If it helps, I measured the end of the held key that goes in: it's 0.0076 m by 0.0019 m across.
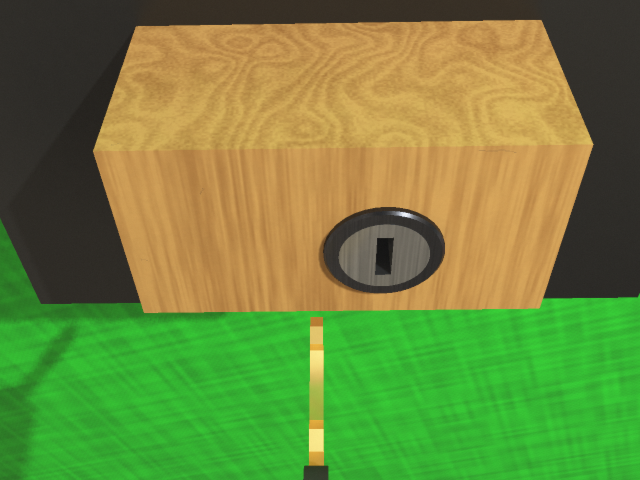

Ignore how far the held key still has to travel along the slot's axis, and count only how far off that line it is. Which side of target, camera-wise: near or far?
Far.
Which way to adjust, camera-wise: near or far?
Near.
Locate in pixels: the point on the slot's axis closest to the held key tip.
(386, 289)
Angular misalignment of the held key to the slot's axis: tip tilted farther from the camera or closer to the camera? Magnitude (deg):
0°
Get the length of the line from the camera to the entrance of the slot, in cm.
10.7 cm
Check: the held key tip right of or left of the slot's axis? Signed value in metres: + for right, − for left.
-0.0104
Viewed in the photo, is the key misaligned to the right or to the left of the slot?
Left
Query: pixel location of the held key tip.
(316, 321)
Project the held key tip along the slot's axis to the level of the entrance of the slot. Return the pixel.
(316, 289)
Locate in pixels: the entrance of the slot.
(384, 256)
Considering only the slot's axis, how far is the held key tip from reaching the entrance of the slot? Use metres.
0.0063 m
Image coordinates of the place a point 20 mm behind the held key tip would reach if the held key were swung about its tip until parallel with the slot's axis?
(316, 443)
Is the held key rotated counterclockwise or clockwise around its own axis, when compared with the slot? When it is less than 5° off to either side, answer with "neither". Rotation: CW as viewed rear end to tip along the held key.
neither
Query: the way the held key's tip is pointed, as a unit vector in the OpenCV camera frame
[0.00, -0.72, 0.69]
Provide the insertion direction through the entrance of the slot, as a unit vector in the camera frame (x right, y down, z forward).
[0.00, -0.72, 0.69]
